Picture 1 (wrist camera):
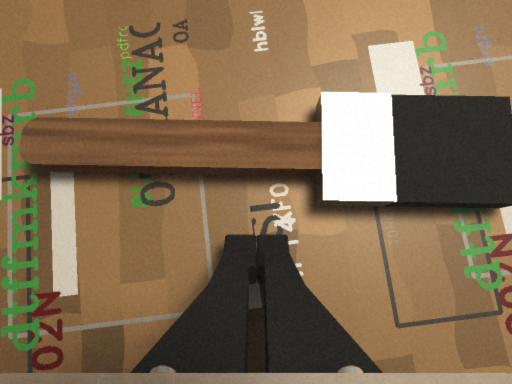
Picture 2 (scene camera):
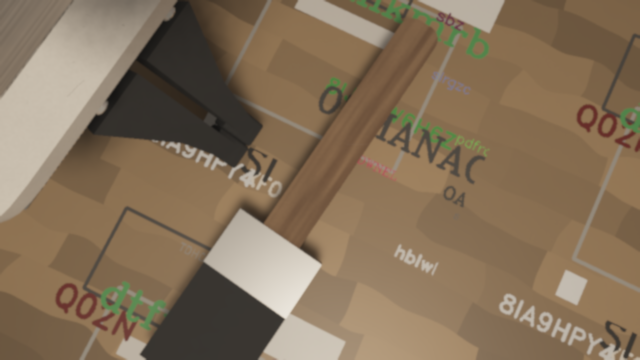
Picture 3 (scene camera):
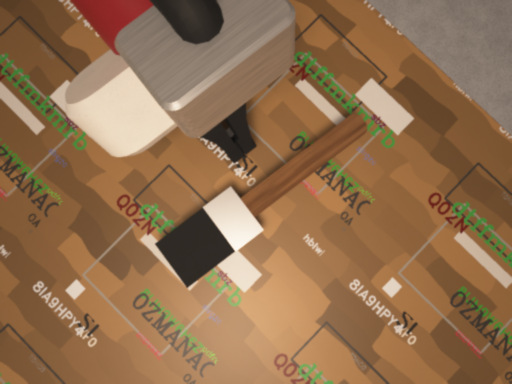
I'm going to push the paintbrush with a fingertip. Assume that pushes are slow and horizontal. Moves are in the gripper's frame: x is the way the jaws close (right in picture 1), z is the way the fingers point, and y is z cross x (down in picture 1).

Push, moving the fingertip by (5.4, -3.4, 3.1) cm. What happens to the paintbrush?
It slides, and turns counterclockwise by about 20° (seen from above).

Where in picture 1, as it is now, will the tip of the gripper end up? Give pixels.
(396, 122)
